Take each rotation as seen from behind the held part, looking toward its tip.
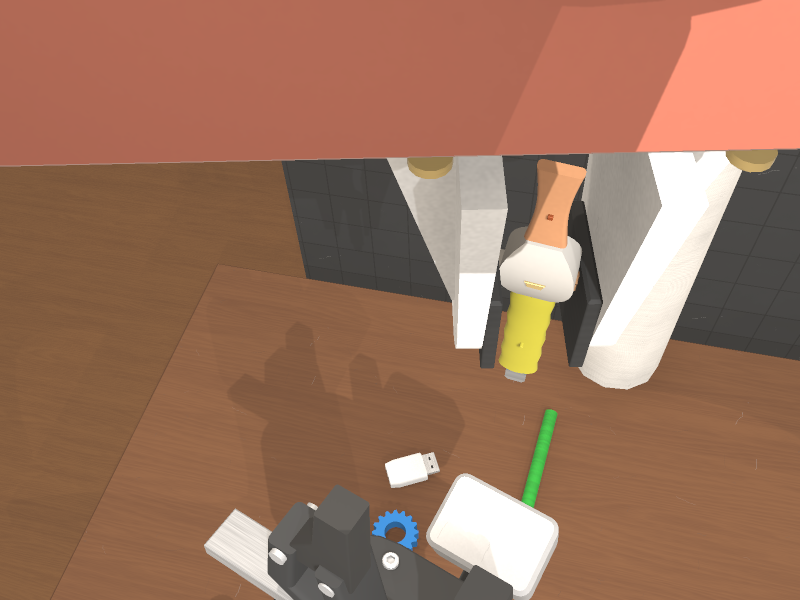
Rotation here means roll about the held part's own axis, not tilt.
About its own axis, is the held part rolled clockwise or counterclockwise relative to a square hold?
Clockwise
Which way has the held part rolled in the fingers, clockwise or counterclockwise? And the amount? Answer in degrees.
18.4° clockwise
